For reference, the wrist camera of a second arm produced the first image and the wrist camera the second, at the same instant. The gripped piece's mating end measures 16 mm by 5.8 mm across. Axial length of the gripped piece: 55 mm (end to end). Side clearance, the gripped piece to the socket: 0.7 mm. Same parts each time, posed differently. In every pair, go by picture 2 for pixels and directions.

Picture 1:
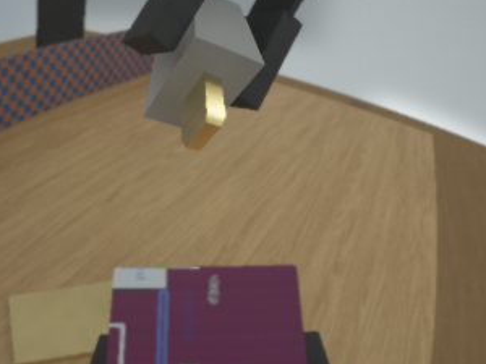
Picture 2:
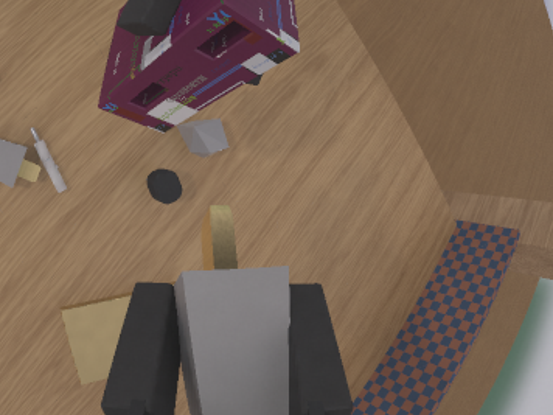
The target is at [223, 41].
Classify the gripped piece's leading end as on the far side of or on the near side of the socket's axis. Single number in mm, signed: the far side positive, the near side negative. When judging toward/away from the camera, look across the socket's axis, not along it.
10.8
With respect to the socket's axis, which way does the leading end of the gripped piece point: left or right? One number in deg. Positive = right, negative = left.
-5
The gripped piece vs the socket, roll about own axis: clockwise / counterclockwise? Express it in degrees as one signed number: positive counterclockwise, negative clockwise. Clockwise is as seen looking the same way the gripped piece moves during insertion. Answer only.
30
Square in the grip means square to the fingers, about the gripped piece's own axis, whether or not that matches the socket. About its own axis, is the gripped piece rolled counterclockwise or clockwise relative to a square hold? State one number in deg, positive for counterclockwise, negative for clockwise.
-13
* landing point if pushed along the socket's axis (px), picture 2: [218, 63]

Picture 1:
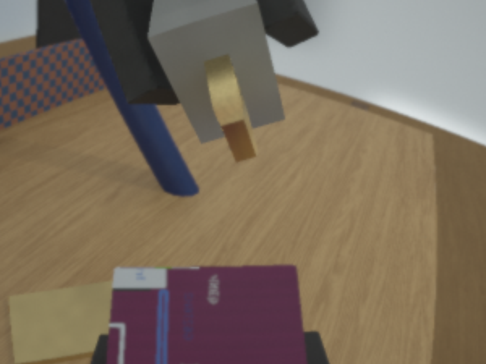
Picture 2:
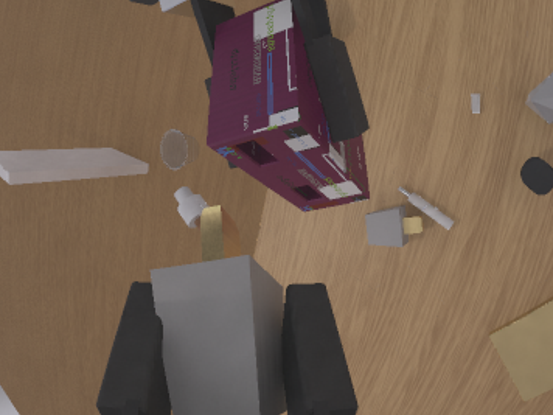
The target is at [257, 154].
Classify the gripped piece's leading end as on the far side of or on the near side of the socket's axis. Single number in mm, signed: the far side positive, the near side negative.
-12.6
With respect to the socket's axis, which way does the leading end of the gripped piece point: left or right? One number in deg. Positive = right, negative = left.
-6
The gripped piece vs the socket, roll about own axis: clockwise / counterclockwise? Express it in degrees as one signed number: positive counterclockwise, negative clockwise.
-16
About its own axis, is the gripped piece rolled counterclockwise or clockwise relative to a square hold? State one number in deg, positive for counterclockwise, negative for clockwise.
18
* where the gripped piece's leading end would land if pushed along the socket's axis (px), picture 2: [223, 135]

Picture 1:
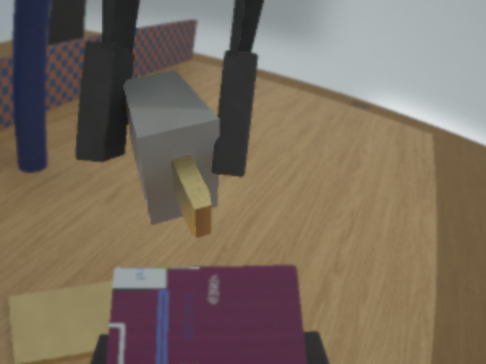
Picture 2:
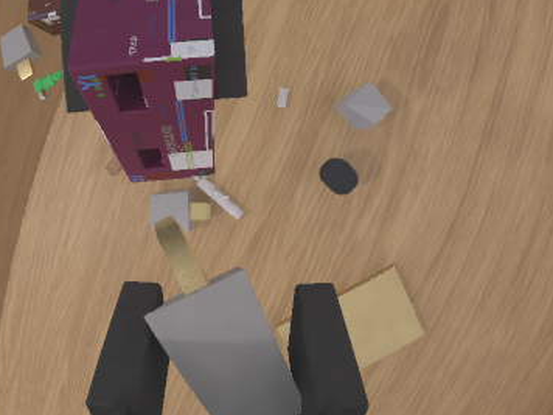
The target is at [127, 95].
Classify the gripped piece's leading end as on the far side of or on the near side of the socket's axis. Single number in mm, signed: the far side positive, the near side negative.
17.1
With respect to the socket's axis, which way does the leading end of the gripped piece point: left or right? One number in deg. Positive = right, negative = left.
-21
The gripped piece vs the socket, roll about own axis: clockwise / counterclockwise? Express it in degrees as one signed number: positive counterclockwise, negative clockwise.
2
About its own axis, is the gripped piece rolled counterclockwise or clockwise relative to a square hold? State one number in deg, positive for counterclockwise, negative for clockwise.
-3
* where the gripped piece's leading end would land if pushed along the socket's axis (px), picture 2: [161, 126]

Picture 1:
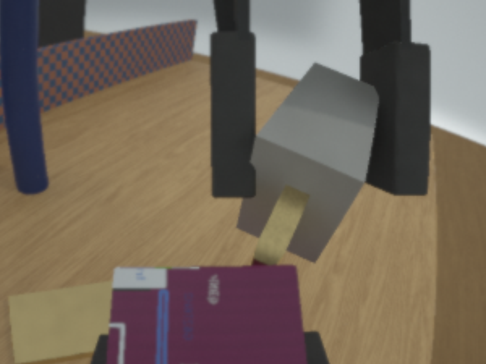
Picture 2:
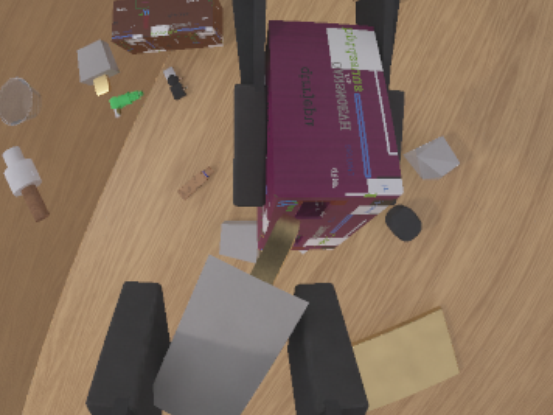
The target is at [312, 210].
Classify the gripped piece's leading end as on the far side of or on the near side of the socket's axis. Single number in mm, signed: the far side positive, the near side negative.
-0.9
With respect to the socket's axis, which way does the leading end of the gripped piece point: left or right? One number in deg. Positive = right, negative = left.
27
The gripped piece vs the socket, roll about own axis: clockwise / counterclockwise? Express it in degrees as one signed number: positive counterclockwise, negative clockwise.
4
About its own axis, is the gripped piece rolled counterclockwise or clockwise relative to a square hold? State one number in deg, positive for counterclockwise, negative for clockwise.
5
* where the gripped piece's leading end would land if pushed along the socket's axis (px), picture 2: [290, 211]

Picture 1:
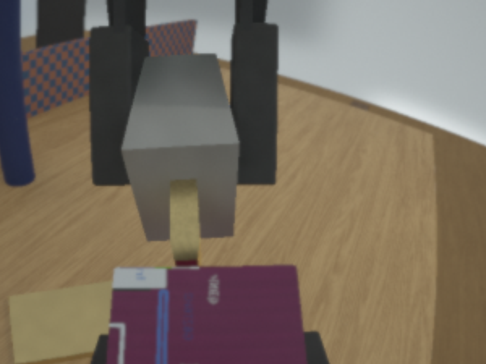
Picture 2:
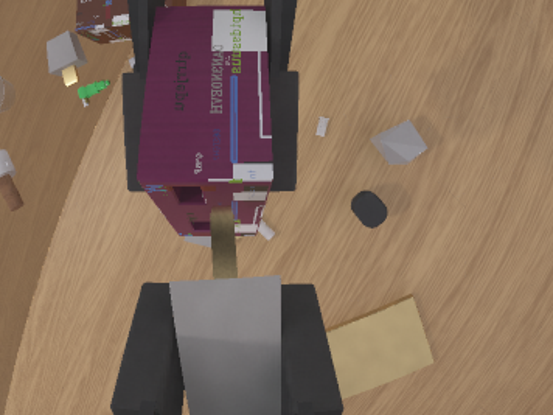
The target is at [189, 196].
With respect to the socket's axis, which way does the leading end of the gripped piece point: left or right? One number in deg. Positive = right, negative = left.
-3
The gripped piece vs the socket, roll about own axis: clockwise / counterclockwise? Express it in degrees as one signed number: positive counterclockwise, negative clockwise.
0
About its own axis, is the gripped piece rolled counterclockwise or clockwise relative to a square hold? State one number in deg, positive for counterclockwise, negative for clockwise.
0
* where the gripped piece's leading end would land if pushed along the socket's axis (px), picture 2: [222, 196]
